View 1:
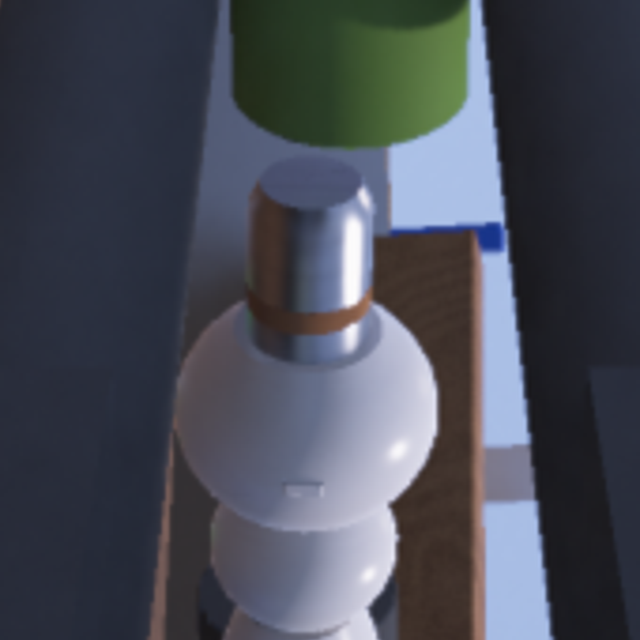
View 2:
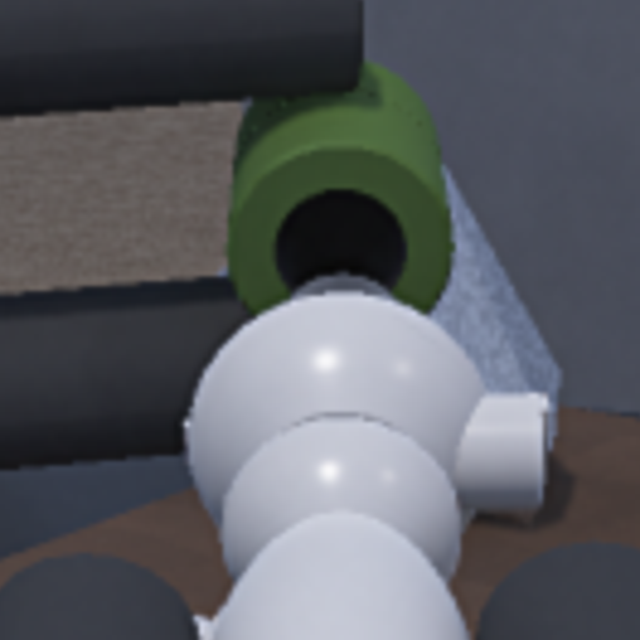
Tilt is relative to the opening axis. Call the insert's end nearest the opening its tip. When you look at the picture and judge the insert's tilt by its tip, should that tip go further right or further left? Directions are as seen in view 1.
The tip should go further left.
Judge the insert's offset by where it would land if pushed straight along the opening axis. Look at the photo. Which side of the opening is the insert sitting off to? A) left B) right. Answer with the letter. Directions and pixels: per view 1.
A
